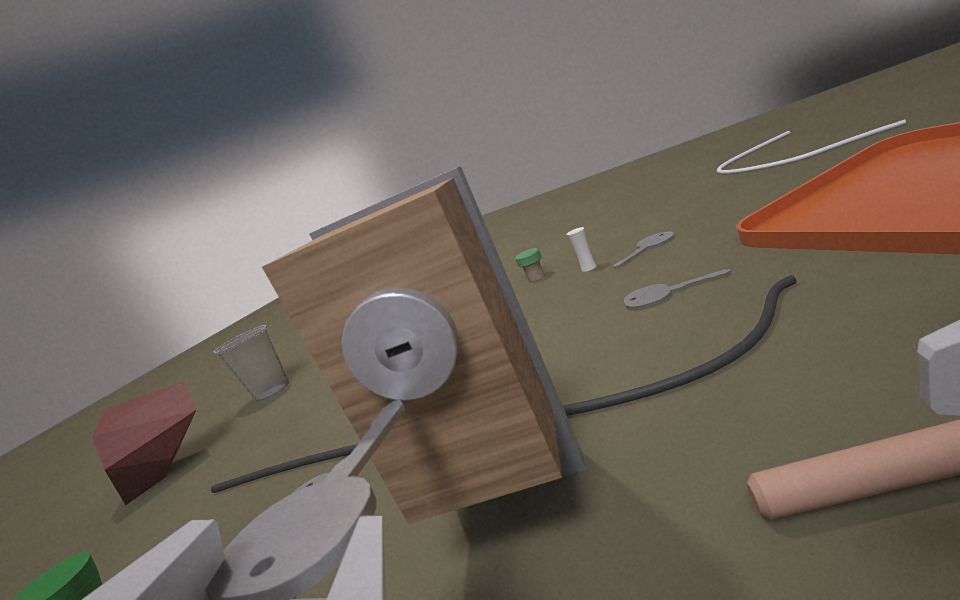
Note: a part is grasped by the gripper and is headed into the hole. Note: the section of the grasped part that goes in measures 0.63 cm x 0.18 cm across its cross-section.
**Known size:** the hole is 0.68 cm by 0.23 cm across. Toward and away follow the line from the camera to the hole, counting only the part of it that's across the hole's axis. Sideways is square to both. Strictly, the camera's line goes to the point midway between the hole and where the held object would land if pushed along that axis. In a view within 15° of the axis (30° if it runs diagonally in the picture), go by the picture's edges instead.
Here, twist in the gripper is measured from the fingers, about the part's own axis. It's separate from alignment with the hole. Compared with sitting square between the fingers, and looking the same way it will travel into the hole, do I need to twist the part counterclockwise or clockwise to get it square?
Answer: clockwise
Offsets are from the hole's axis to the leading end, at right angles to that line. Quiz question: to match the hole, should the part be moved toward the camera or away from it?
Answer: Toward it
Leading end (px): (397, 403)
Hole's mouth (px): (398, 349)
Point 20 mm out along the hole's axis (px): (377, 388)
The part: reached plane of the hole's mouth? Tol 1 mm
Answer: Yes
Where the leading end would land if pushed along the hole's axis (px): (398, 402)
